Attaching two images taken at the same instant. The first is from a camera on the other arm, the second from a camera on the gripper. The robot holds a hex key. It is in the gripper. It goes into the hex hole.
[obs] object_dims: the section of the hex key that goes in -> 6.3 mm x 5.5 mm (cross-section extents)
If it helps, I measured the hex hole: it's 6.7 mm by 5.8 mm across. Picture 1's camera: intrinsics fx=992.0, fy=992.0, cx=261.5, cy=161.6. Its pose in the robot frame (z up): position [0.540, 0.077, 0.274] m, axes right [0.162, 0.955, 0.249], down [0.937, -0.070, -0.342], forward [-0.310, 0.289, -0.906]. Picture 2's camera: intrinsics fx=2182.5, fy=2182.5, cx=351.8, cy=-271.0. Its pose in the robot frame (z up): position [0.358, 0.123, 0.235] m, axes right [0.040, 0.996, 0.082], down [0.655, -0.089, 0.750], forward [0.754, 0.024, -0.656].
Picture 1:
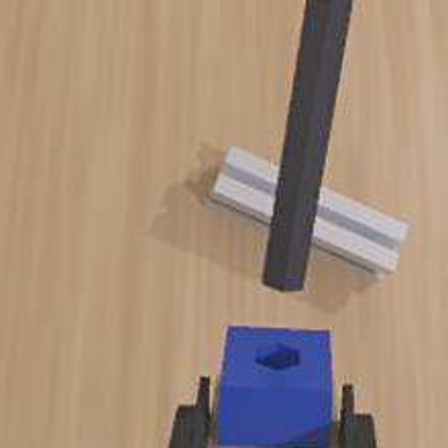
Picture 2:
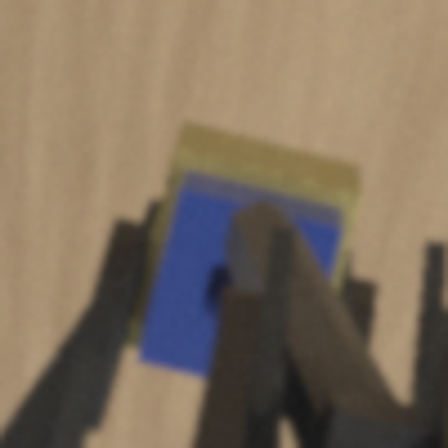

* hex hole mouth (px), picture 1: [277, 356]
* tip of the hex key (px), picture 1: [282, 283]
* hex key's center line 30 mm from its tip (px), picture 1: [319, 61]
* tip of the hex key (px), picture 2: [260, 236]
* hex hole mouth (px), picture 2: [240, 295]
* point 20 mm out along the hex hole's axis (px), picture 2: [232, 359]
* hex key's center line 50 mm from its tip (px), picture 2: [341, 411]
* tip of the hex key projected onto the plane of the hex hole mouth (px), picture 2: [261, 218]
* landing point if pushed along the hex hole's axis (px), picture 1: [279, 331]
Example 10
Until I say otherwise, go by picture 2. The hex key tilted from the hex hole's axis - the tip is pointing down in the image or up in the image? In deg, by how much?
down, 1 degree
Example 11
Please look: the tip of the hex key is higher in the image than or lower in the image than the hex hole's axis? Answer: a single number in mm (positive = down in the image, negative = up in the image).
-6.3
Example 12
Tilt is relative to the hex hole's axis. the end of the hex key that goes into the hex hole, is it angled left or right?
left
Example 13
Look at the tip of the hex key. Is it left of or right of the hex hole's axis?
right
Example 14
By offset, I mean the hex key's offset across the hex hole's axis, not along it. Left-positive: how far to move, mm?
1.8 mm
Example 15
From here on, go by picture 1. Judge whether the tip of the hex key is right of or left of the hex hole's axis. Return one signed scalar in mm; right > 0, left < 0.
0.2
